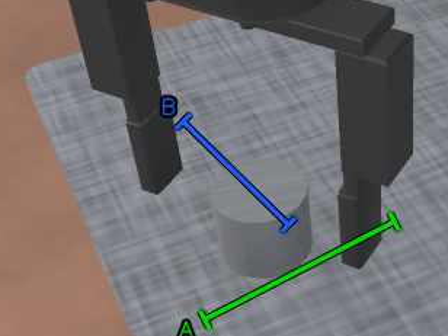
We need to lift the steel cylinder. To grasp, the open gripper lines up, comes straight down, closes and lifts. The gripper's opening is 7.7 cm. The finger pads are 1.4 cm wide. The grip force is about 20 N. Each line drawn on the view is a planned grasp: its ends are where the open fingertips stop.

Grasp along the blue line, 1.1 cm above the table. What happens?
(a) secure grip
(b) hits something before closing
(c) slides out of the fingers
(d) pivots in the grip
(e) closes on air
b
